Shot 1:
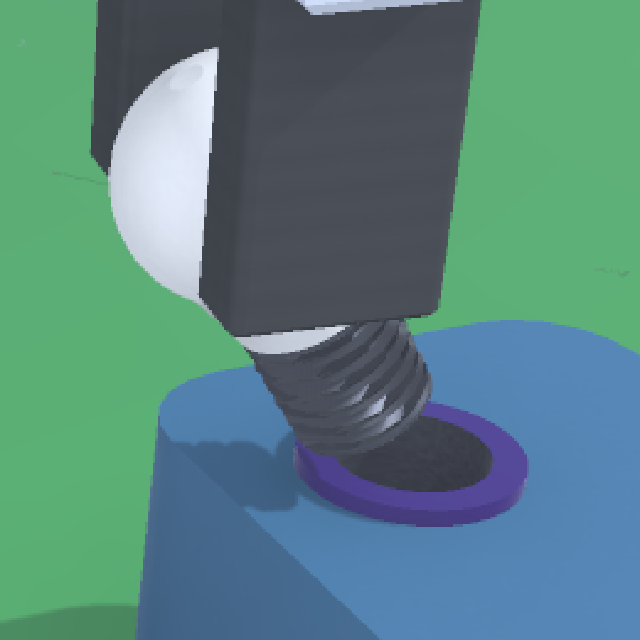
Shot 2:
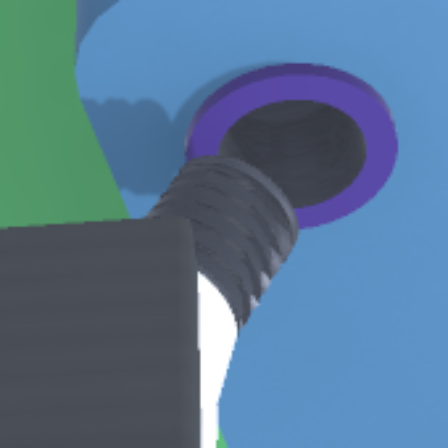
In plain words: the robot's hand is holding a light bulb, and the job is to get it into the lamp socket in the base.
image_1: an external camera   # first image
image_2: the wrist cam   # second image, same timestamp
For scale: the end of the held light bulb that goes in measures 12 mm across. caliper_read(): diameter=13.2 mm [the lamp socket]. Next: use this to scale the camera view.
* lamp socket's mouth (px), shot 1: (411, 451)
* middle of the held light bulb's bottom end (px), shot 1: (364, 408)
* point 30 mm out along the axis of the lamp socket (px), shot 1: (470, 106)
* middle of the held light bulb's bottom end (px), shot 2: (239, 204)
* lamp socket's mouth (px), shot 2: (291, 156)
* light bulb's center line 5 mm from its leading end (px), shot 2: (212, 244)
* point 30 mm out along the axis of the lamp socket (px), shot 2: (333, 444)
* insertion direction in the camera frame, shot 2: [-0.03, -0.61, 0.79]
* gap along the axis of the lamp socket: 5 mm
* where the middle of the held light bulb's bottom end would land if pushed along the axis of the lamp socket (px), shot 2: (235, 165)
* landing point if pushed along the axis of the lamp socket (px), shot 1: (356, 460)

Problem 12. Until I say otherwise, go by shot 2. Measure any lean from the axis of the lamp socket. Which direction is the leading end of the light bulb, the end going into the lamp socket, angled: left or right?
right

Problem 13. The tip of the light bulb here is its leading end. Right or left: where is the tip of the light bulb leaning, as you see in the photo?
right

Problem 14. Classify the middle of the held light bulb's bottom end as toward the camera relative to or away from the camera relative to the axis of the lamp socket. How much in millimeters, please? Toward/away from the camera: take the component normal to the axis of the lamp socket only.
0 mm

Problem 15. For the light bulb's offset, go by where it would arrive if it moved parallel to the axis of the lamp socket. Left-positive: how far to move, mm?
-5 mm

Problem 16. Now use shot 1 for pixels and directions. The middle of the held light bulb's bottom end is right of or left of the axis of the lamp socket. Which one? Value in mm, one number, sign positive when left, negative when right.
+4

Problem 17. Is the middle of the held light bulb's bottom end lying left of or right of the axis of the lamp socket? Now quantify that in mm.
left, 4 mm
